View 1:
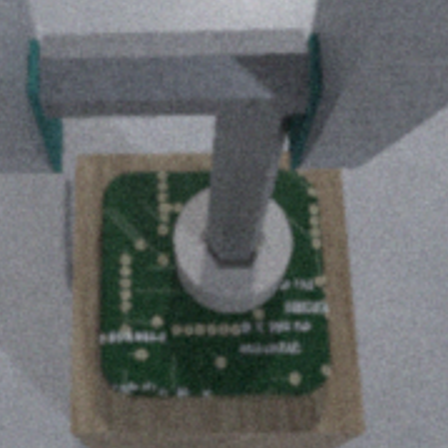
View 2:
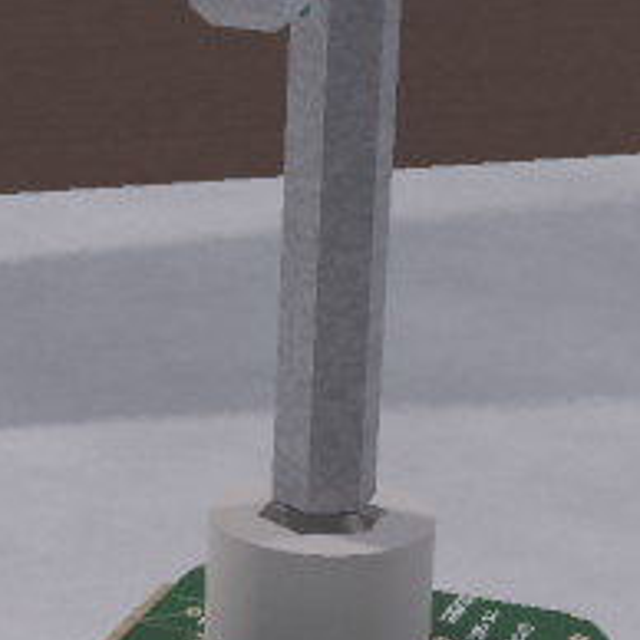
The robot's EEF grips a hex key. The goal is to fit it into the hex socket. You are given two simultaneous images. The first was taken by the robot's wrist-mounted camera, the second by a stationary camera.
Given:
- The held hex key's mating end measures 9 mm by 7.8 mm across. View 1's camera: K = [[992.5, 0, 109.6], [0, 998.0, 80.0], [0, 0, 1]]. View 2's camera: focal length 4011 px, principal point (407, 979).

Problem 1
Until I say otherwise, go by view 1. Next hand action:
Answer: It's lined up and straight, so push it straight in.
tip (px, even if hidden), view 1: (232, 238)
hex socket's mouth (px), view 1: (232, 239)
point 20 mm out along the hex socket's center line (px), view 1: (238, 204)
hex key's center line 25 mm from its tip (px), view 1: (240, 191)
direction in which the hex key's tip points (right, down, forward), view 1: [0.07, 0.41, 0.91]
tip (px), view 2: (323, 501)
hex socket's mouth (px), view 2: (322, 513)
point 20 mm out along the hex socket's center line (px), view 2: (332, 286)
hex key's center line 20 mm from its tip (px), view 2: (333, 274)
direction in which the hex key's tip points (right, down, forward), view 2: [-0.05, 0.89, 0.46]
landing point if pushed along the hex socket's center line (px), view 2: (322, 513)
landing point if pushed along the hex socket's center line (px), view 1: (232, 239)

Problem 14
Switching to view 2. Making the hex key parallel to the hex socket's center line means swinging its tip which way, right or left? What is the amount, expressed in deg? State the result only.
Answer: 0°
